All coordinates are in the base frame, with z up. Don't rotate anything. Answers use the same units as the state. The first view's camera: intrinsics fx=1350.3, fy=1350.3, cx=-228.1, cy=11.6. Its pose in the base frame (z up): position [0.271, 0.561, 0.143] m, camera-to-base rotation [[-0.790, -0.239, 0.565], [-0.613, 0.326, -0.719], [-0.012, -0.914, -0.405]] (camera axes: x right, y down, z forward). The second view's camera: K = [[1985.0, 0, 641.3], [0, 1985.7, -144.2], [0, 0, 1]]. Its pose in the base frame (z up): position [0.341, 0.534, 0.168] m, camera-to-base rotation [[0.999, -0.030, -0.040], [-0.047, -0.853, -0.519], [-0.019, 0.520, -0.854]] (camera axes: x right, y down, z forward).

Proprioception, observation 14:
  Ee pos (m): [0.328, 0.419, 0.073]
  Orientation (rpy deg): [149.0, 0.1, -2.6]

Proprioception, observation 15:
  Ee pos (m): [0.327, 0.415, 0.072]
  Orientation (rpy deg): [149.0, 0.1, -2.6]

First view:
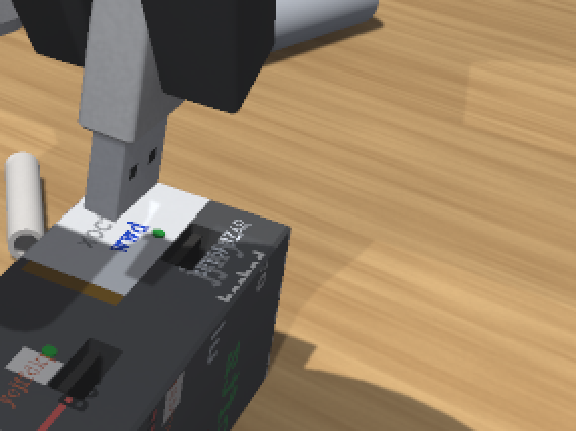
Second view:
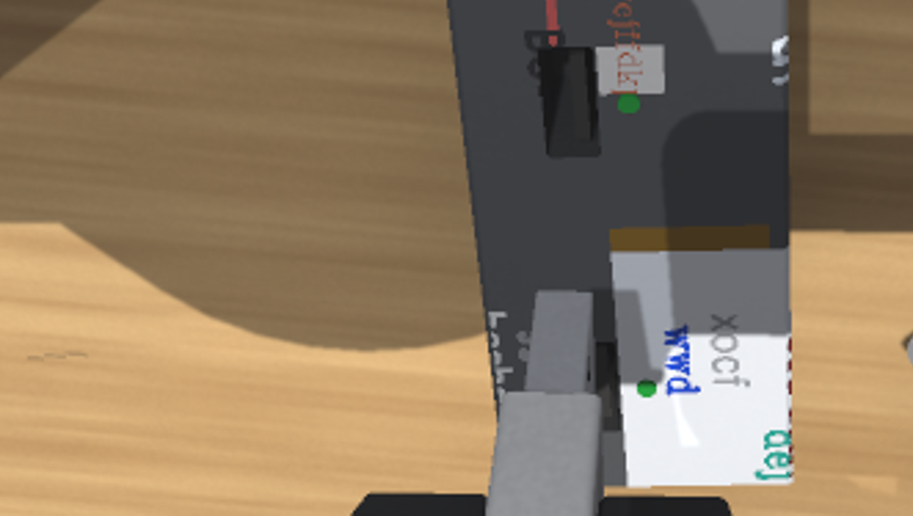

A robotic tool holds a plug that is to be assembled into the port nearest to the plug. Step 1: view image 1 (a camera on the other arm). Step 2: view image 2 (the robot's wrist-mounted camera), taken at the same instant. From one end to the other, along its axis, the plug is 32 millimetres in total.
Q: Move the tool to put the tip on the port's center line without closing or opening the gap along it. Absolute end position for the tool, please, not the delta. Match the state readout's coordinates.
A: [0.327, 0.422, 0.072]
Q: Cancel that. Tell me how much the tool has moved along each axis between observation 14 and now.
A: [-0.001, -0.004, -0.001]
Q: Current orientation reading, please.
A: [149.0, 0.1, -2.6]
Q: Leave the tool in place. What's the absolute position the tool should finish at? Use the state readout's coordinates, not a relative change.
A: [0.327, 0.415, 0.072]
